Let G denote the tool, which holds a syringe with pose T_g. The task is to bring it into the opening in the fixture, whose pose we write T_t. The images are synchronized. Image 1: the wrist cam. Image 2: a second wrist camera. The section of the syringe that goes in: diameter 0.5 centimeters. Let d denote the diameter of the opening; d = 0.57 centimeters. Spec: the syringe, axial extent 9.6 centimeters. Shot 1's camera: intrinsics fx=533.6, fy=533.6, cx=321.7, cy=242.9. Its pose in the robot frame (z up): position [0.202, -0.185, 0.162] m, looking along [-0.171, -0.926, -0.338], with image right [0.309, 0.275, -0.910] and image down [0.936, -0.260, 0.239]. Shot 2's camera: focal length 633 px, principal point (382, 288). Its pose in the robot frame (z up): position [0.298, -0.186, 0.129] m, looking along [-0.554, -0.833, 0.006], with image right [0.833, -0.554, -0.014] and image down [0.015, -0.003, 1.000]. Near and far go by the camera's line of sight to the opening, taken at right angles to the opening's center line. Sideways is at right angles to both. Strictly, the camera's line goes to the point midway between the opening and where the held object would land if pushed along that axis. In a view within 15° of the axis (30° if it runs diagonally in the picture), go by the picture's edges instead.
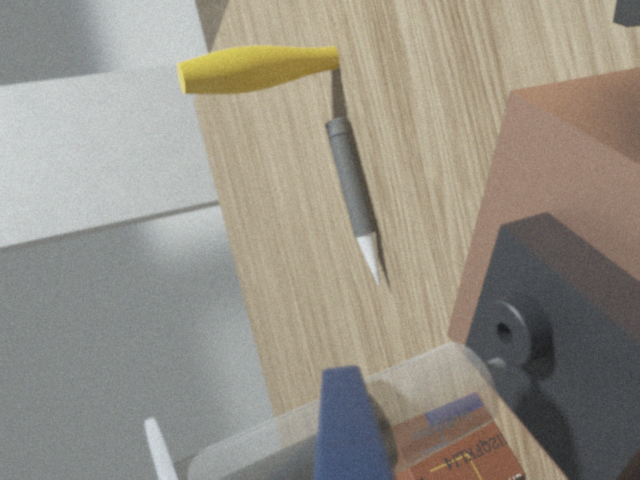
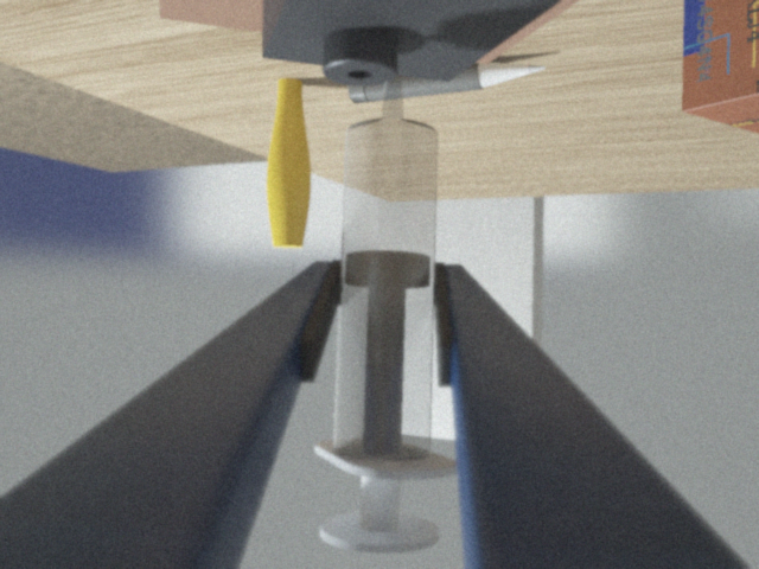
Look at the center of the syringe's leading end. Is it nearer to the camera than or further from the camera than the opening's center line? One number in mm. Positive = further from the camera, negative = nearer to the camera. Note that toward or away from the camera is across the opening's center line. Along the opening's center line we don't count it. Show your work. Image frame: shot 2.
Shot 2: leading end at (393, 84), opening at (360, 74)
Shot 1: leading end at (500, 365), opening at (504, 333)
Let g be the gap along the axis, d the offset away from shot 2's camera, and s the offset to the right in shot 2
s ≈ 7.5 mm
In shot 2 it looks 1.8 mm out along the axis: 0.95 g + 0.31 d - 0.01 s = 1.8
In shot 1 it looks 6.9 mm across the axis (down is positive): -0.65 d + 0.76 s = 6.9
Solving: g = 2.6 mm, d = -1.8 mm
Final answer: -1.8

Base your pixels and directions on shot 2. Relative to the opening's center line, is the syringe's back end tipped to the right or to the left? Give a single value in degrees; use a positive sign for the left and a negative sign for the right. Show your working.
Leading end at (393, 84)
50 mm back along its center line: (386, 310)
If it were straight, that would be at (390, 310)
The difference has a component of 4.4 px to the left
At about 4.61 px/mm, that's 4.4 / 4.61 = 1.0 mm
Its back end leans asin(1.0 / 50) = 1° that way, so its leading end points to the right
Final answer: 1

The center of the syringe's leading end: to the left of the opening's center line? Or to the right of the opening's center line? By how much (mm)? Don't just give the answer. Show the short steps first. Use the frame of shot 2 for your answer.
Leading end at (393, 84), opening at (360, 74)
Gap along the axis ≈ 2.5 mm
Pushed straight in, it lands at (393, 72)
Its miss has a component of 33.7 px to the right
Scale that way ≈ 4.5 px/mm
Offset = 33.7 / 4.5 = 7.5 mm
Final answer: 7.5 mm right

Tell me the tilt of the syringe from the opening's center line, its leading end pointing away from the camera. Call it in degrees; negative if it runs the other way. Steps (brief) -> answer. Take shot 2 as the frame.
If it were straight, the syringe would be seen about 72° from end-on
It's seen about 66° from end-on
Its back end leans 72 - 66 = 6° nearer to the camera, so its leading end points further from the camera
Final answer: 6
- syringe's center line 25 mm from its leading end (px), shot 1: (421, 404)
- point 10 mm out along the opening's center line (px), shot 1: (471, 346)
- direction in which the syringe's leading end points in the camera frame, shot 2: [0.03, -0.99, 0.10]
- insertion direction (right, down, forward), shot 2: [0.01, -1.00, -0.01]
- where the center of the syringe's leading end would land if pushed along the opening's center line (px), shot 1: (508, 362)
